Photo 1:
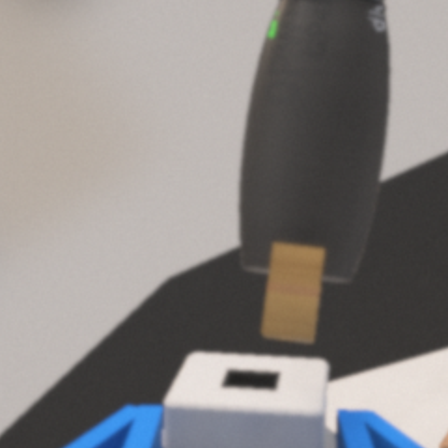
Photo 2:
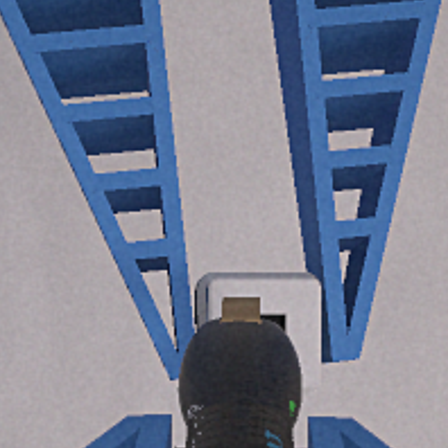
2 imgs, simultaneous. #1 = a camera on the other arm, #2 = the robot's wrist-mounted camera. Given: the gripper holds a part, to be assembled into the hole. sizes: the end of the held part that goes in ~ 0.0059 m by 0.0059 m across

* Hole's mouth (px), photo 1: (251, 379)
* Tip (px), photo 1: (287, 338)
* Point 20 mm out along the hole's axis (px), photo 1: (255, 218)
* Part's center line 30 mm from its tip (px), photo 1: (321, 89)
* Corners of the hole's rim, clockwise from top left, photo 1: (229, 369), (279, 372), (275, 390), (222, 387)
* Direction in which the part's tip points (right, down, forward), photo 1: [-0.13, 0.99, -0.06]
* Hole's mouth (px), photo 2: (265, 334)
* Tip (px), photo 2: (241, 313)
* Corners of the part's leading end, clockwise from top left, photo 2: (222, 296), (259, 296), (259, 331), (222, 330)
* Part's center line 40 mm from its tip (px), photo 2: (239, 428)
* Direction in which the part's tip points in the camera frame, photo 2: [0.02, -0.35, 0.94]
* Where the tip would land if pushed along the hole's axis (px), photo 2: (237, 314)
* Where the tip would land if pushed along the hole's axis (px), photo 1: (285, 391)
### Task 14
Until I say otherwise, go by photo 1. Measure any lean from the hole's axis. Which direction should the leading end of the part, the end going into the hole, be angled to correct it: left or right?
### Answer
right
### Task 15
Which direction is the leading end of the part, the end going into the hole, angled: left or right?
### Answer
left
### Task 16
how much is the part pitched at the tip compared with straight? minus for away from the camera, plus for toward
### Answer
+21°
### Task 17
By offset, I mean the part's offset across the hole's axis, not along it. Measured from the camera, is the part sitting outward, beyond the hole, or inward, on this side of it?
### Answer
Inward
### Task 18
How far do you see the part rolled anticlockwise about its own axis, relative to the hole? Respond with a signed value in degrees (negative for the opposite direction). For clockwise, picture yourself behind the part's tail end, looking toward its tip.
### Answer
0
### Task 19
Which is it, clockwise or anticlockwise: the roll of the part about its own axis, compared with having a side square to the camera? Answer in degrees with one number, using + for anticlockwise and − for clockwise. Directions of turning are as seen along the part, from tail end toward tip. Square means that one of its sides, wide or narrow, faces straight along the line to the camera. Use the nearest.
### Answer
-3
